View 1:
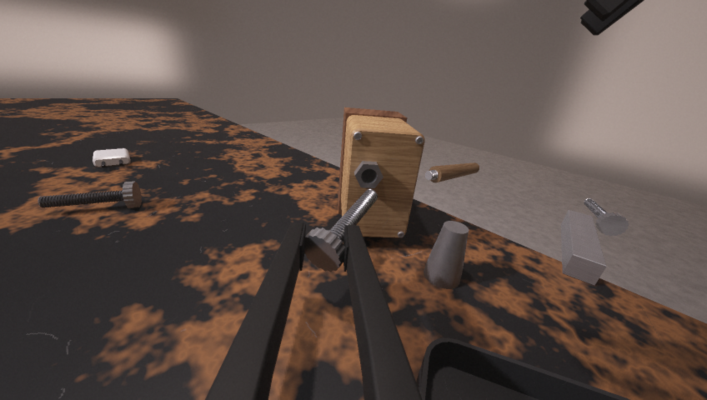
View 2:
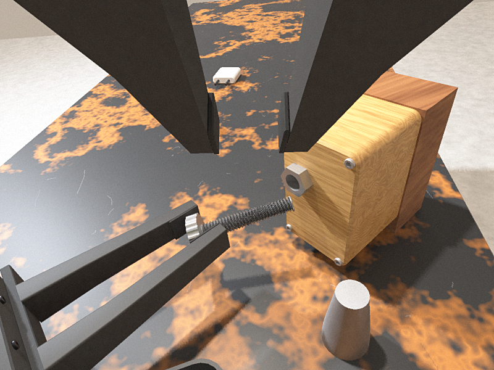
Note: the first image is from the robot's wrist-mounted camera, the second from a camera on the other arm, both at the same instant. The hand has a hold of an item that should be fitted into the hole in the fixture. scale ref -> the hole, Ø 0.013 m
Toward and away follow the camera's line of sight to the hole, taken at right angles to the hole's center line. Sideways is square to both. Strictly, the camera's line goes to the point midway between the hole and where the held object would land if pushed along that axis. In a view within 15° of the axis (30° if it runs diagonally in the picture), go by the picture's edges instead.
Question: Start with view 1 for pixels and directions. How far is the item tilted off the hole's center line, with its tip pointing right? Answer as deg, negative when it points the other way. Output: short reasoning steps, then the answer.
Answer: Tip at [371, 195]
50 mm back along its center line: [340, 230]
If it were straight, that would be at [381, 227]
The difference has a component of 40.5 px left
At about 1.48 px/mm, that's 40.5 / 1.48 = 27.4 mm
Its tail end leans asin(27.4 / 50) = 33° that way, so its tip points right
=> 33
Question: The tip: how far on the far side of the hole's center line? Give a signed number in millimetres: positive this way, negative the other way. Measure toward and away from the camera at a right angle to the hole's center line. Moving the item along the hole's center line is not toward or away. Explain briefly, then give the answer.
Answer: View 1: tip at [371, 195], hole at [369, 176]
View 2: tip at [292, 203], hole at [292, 182]
Let g be the gap along the axis, d the offset away from view 1's camera, and s the offset to the right in view 1
s ≈ -2.8 mm
In view 1 it looks 15.2 mm out along the axis: 0.38 g + 0.92 d + 0.02 s = 15.2
In view 2 it looks 8.4 mm out along the axis: 0.83 g + 0.25 d - 0.5 s = 8.4
Solving: g = 3.9 mm, d = 15.0 mm
=> 15.0
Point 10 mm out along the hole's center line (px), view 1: [370, 181]
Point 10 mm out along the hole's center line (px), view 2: [282, 189]
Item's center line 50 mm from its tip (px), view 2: [225, 224]
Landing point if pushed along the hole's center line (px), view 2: [296, 200]
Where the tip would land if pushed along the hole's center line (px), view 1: [370, 193]
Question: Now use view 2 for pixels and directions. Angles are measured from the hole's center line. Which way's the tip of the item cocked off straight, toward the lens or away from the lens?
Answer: Toward
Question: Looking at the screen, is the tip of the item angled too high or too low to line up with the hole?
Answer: Too low
